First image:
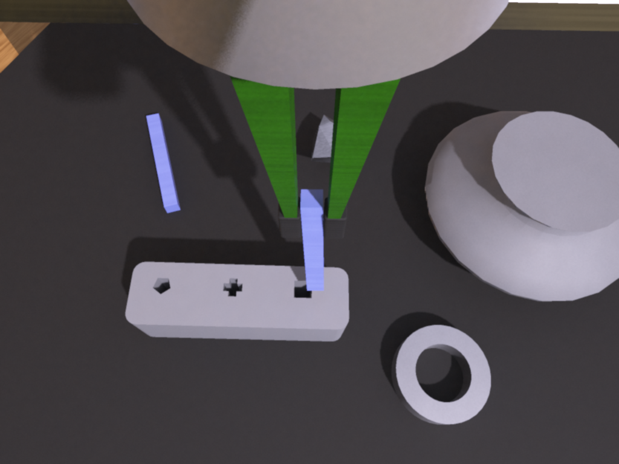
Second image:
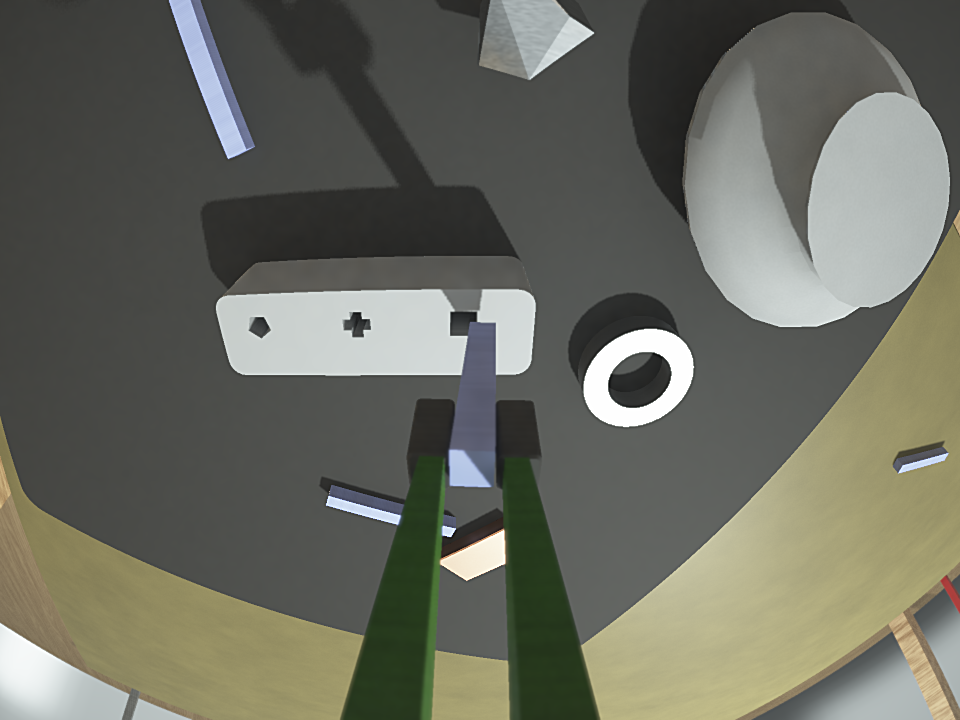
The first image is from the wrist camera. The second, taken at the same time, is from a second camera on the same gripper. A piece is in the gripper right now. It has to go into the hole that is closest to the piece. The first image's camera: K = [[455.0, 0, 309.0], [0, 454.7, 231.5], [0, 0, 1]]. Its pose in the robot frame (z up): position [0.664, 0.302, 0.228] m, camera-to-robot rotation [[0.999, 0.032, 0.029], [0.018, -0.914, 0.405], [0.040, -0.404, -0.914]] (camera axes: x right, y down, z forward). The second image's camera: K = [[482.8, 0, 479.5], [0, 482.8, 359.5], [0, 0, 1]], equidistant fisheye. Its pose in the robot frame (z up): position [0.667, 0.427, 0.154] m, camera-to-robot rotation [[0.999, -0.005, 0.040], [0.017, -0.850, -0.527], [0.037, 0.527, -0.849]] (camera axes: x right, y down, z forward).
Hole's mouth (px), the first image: [303, 289]
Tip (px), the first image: [315, 283]
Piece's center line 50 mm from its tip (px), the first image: [312, 219]
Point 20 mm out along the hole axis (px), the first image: [304, 275]
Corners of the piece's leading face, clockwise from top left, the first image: [307, 275], [323, 275], [323, 290], [307, 290]
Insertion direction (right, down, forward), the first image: [-0.04, 0.40, 0.91]
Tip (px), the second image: [482, 334]
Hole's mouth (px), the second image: [463, 323]
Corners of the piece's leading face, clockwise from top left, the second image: [469, 321], [496, 322], [495, 347], [469, 346]
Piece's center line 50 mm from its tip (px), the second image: [475, 429]
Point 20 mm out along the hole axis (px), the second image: [464, 360]
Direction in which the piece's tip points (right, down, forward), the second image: [0.03, -0.40, 0.92]
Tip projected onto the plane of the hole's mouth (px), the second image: [481, 321]
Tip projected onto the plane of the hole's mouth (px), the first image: [314, 288]
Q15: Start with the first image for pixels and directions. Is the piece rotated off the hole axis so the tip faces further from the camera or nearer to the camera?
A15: Nearer
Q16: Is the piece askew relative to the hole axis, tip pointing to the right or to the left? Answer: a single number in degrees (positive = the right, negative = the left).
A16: 5
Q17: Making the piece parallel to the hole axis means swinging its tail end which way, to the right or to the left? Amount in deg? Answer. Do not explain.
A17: Right, 5°
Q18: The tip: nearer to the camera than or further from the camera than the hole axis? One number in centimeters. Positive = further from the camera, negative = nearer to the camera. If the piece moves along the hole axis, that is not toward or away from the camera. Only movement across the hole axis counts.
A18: 0.1
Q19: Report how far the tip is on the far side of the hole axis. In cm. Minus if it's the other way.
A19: 0.1
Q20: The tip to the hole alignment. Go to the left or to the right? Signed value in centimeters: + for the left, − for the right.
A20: 0.5
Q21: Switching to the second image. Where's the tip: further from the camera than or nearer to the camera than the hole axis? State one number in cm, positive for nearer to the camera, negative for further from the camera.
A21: 0.0
